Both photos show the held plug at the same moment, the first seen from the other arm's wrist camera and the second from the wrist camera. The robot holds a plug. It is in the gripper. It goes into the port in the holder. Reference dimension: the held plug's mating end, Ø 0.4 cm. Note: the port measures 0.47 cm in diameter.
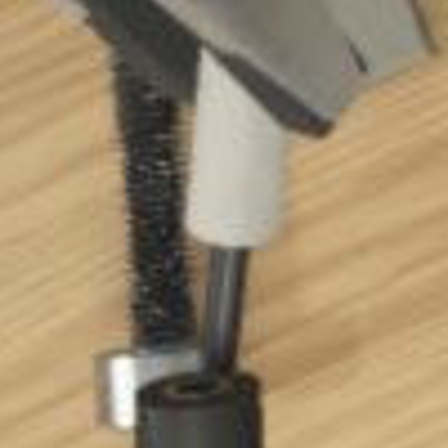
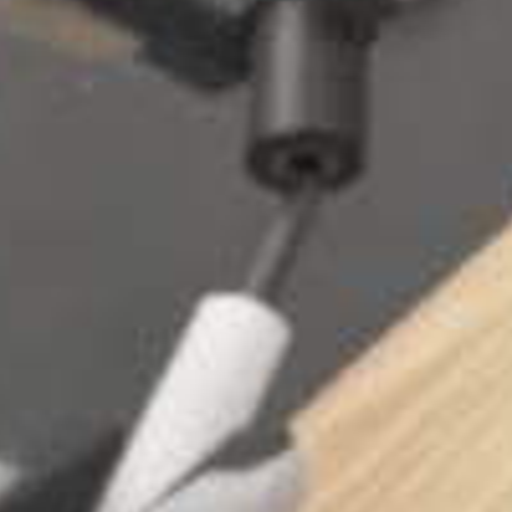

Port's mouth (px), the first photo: (197, 388)
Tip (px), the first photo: (217, 367)
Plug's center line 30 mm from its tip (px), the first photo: (244, 119)
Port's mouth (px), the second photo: (305, 163)
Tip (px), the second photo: (309, 189)
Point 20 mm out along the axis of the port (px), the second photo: (298, 326)
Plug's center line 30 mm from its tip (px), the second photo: (194, 427)
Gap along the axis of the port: 0.0015 m
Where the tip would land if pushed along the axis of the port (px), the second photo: (310, 177)
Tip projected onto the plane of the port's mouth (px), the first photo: (218, 380)

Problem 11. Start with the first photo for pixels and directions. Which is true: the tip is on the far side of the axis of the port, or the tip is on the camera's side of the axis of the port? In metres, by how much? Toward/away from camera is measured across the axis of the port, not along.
Far side, 0.0019 m

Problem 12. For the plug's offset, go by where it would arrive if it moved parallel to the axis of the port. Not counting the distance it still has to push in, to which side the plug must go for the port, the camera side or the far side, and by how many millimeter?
To the camera side, 1.9 mm.

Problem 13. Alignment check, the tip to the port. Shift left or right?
Left

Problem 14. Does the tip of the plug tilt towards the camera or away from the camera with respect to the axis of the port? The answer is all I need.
Away

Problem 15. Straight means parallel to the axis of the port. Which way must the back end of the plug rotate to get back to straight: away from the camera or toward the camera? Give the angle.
Away from the camera, 18.1°

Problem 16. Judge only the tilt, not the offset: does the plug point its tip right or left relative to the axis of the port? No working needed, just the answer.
Left

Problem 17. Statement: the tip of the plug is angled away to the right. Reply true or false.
false

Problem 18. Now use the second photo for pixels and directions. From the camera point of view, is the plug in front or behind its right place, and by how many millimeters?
Behind, 2.8 mm

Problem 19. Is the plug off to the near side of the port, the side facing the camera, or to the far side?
far
